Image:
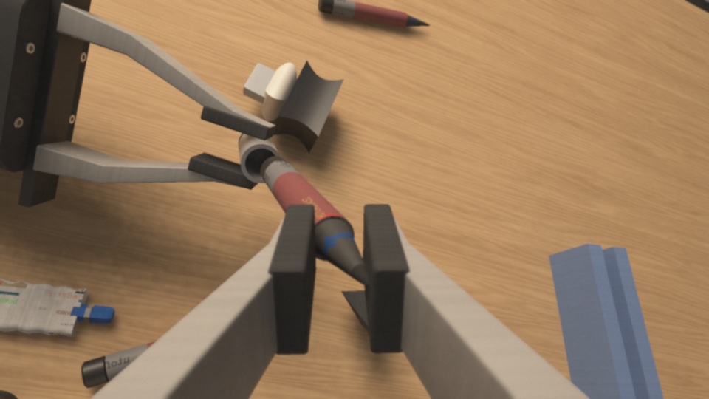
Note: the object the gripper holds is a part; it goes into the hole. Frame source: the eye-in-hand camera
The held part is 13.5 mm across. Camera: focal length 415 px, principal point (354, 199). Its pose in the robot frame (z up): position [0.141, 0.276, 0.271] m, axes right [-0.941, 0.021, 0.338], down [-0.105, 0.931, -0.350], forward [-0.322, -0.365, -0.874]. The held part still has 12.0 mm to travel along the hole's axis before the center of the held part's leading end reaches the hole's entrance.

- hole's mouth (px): (261, 163)
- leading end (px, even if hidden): (275, 170)
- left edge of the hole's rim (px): (245, 165)
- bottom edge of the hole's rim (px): (262, 179)
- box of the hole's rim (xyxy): [245, 148, 277, 179]
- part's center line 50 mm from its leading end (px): (303, 204)
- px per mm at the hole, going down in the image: 2.1
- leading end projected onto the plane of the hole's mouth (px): (272, 164)

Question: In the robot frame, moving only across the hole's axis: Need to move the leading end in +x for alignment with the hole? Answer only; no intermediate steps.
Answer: yes

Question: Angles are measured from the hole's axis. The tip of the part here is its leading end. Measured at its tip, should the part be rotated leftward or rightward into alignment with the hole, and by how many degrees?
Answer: Rightward, 5°

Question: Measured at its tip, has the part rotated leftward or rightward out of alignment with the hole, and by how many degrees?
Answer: Leftward, 5°

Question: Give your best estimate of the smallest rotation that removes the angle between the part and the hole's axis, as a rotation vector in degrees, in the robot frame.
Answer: [-1, 4, -3]
